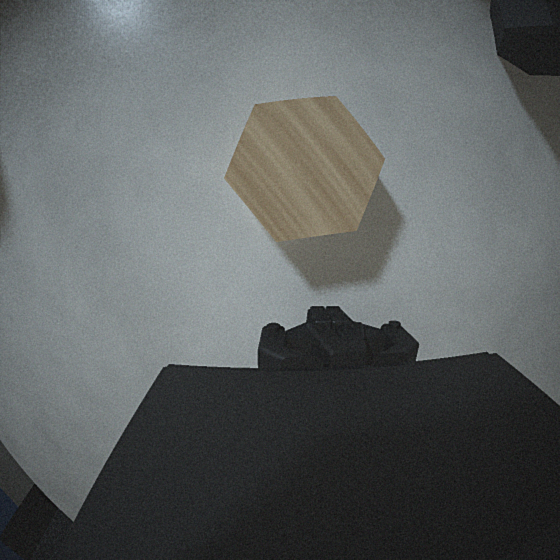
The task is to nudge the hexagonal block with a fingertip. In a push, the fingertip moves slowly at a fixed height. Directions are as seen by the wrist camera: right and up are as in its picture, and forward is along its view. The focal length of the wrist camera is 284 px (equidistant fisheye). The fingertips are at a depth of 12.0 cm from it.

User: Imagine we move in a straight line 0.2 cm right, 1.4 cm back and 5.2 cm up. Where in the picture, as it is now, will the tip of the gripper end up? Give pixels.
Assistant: (332, 204)

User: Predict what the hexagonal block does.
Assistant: It slides, and turns counterclockwise by about 5° (seen from above).
